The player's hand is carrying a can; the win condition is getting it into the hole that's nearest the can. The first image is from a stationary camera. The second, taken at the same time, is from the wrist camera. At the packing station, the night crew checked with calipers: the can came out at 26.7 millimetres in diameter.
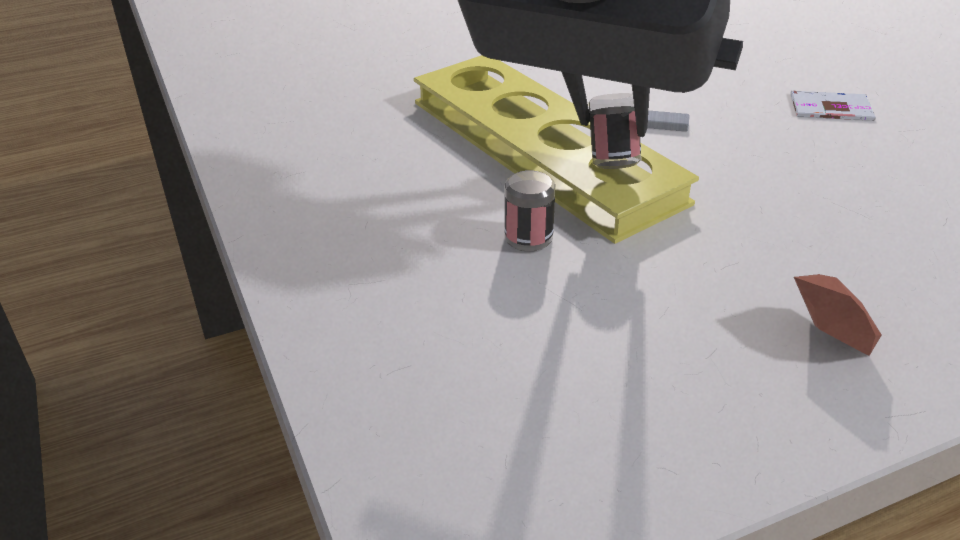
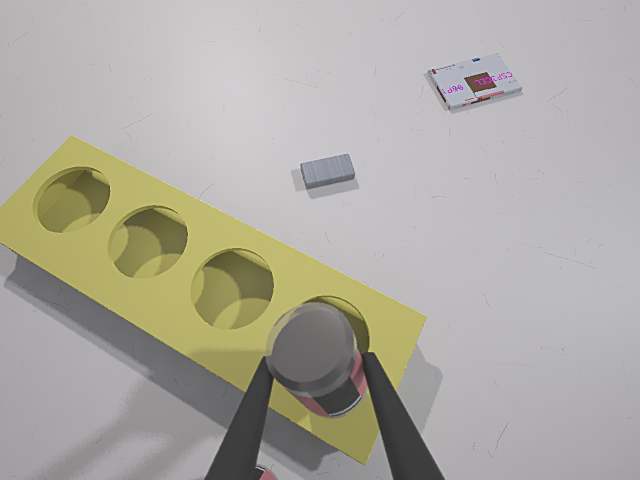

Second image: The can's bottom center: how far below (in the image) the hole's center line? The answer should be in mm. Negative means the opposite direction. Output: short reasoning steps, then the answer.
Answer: Bottom at (333, 380), hole at (326, 338)
Gap along the axis ≈ 11.4 mm
Pushed straight in, it lands at (332, 379)
Its miss has a component of 41.1 px toward the bottom of the picture
Scale that way ≈ 2.6 px/mm
Offset = 41.1 / 2.6 = 15.8 mm
Answer: 15.8
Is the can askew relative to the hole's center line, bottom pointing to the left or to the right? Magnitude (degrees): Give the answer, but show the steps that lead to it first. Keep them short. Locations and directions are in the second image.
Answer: Bottom at (333, 380)
30 mm back along its center line: (313, 350)
If it were straight, that would be at (337, 380)
The difference has a component of 24.1 px to the left
At about 3.39 px/mm, that's 24.1 / 3.39 = 7.1 mm
Its top leans asin(7.1 / 30) = 14° that way, so its bottom points to the right
Answer: 14 deg right
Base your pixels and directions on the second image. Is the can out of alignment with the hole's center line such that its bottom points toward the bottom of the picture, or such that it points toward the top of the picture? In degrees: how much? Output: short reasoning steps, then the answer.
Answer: Bottom at (333, 380)
30 mm back along its center line: (313, 350)
If it were straight, that would be at (337, 380)
The difference has a component of 30.4 px toward the top of the picture
At about 3.61 px/mm, that's 30.4 / 3.61 = 8.4 mm
Its top leans asin(8.4 / 30) = 16° that way, so its bottom points toward the bottom of the picture
Answer: 16 deg down
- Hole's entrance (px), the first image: (620, 167)
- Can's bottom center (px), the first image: (617, 164)
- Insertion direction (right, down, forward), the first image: [0.01, 0.78, 0.62]
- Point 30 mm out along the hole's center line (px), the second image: (327, 329)
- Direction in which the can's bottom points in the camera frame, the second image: [0.24, 0.61, 0.76]
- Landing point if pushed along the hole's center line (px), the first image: (615, 181)
